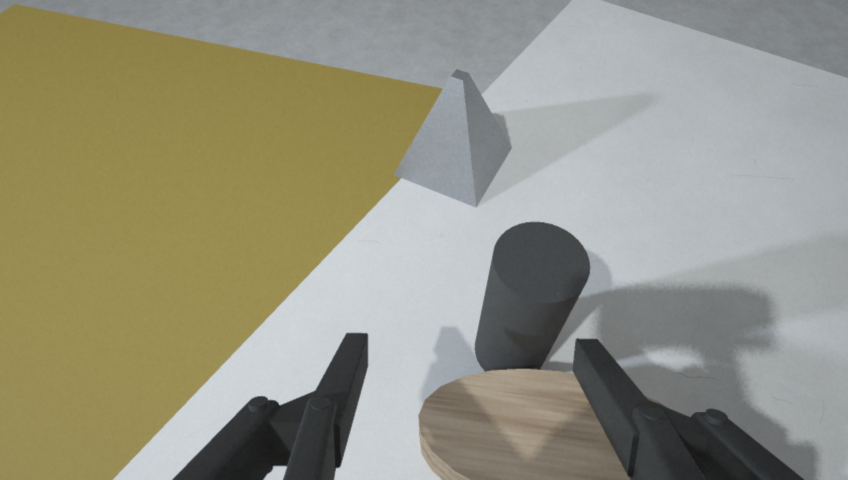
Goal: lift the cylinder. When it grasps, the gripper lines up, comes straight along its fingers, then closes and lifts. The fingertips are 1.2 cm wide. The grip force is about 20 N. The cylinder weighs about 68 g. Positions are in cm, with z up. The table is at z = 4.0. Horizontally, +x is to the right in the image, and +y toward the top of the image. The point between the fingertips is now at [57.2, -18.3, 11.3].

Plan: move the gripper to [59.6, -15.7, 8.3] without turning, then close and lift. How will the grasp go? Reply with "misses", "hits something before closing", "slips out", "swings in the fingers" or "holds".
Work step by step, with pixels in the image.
Open fingertips: [437, 318] and [601, 322]
Their height above the table: 4.3 cm
Way in: clear.
The fingers overlap it by 2.0 cm from their tips.
Width at the pads: 3.3 cm
Once gripped, the pads press on it about 5° from head-on.
Weight: about 68 g
Center of mass: [522, 311]
The pads can hold that.
Answer: holds

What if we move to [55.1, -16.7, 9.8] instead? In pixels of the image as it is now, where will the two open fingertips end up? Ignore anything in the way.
[319, 325] and [499, 330]
